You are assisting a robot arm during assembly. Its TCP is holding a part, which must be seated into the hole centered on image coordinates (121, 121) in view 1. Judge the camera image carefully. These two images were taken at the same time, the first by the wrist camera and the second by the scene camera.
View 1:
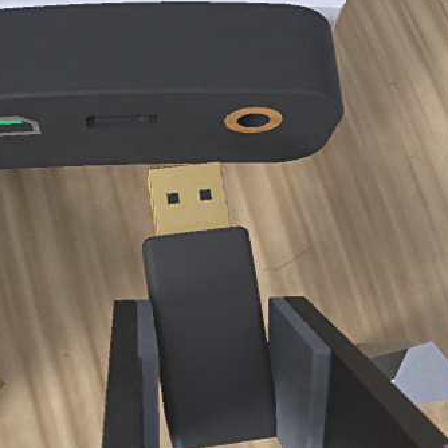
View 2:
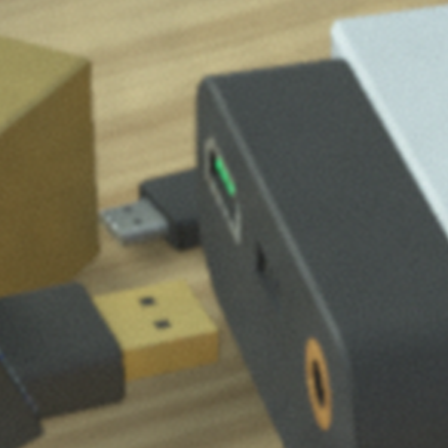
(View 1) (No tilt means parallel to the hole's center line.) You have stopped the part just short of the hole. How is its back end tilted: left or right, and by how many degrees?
Right, 6.1°
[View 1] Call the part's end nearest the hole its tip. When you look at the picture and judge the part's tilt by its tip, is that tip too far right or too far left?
The tip is too far left.
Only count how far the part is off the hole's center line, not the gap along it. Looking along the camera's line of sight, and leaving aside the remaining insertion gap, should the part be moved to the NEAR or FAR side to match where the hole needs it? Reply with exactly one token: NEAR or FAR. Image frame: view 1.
FAR
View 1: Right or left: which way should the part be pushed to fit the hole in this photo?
It should be pushed to the left.
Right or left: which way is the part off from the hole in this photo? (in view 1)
It's off to the right.
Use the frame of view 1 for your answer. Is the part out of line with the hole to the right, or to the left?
right
